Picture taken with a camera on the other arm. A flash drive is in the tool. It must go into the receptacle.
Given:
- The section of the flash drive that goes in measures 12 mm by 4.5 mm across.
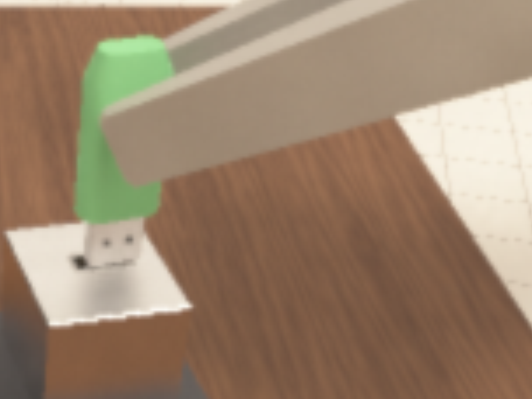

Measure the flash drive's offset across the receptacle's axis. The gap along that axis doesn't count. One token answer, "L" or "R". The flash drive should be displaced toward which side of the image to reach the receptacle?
L
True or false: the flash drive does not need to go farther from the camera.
False
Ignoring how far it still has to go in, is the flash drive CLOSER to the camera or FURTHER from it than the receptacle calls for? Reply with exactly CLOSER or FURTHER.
CLOSER
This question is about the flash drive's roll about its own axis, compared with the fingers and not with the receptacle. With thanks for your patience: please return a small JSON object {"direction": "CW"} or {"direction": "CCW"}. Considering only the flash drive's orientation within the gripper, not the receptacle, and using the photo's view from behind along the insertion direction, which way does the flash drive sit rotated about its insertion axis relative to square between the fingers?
{"direction": "CCW"}
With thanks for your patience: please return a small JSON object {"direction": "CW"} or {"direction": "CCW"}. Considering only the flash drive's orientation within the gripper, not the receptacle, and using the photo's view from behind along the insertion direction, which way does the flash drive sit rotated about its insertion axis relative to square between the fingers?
{"direction": "CCW"}
